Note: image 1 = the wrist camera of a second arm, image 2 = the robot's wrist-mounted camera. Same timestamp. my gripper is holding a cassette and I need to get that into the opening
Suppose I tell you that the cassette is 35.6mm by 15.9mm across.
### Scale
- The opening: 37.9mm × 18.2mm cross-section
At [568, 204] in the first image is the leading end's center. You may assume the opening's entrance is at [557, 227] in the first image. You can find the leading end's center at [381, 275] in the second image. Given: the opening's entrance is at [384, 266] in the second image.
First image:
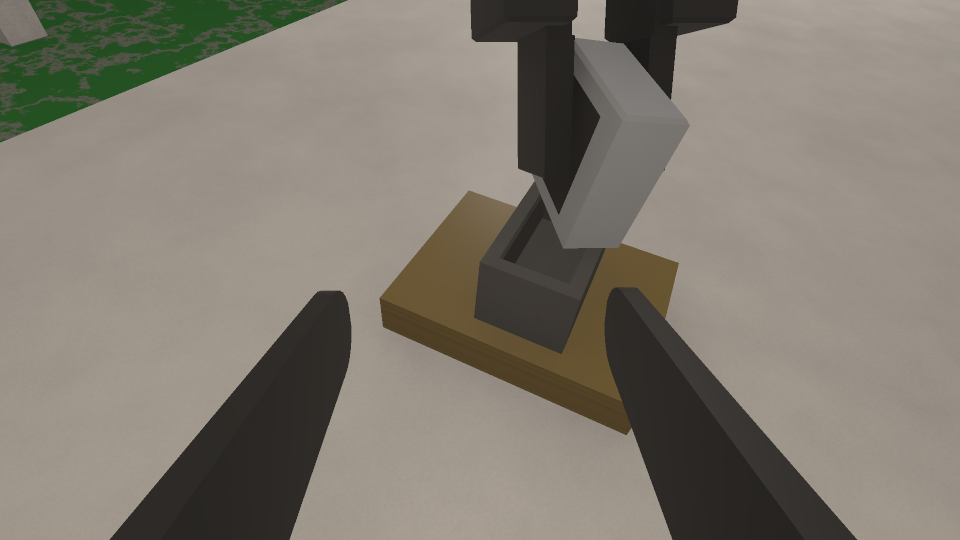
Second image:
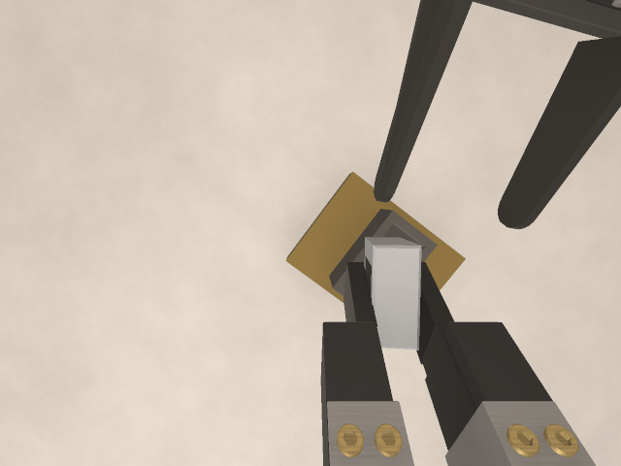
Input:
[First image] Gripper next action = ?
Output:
Tilt the cassette's back end 7° left, pivoting on its leading end. Roll it 37° clockwise, as seen from its back end. Move the cassette 1.3 mm left and 3.7 mm closer to the camera. Then slide it straight in.
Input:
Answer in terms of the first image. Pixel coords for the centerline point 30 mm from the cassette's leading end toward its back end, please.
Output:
[609, 109]
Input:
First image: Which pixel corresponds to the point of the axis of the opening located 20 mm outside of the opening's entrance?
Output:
[572, 168]
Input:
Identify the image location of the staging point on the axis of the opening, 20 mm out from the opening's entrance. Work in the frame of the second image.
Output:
[396, 277]
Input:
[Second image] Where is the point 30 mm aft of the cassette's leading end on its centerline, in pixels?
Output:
[392, 291]
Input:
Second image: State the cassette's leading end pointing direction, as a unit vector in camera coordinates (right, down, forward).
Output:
[0.11, -0.06, 0.99]
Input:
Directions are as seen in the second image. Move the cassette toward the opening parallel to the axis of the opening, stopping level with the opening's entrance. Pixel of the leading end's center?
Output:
[378, 272]
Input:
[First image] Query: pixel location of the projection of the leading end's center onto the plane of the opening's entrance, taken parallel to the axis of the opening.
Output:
[564, 220]
